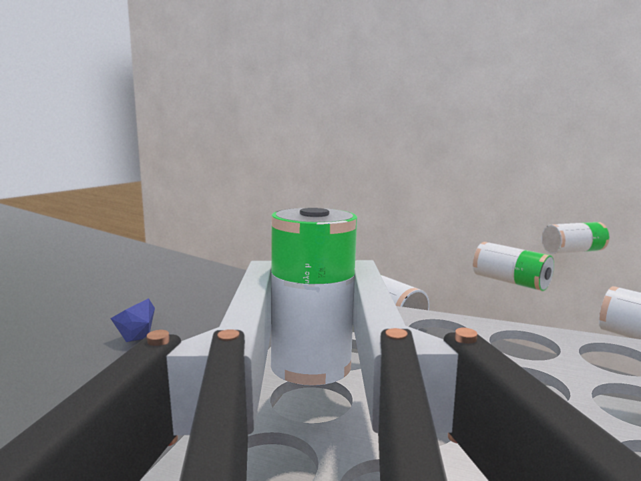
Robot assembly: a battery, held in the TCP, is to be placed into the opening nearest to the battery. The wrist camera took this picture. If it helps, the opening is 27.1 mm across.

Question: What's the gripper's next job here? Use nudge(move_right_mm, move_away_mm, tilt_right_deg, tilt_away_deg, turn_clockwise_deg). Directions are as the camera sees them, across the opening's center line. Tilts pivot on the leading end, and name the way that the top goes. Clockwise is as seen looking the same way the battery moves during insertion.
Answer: nudge(0.3, -0.4, -1, -2, 0)
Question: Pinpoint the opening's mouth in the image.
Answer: (311, 398)
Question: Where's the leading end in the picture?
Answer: (310, 366)
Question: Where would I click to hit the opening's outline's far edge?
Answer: (311, 377)
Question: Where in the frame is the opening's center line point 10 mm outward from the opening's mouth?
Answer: (311, 370)
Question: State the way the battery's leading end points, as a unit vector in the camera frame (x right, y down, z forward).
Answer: [-0.02, 0.98, 0.22]
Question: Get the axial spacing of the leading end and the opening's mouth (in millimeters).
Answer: 11.5 mm
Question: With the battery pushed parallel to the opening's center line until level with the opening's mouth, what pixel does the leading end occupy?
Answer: (310, 397)
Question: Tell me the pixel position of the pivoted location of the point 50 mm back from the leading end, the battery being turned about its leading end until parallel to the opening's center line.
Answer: (311, 215)
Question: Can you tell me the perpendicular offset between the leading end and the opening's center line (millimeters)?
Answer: 0.4 mm
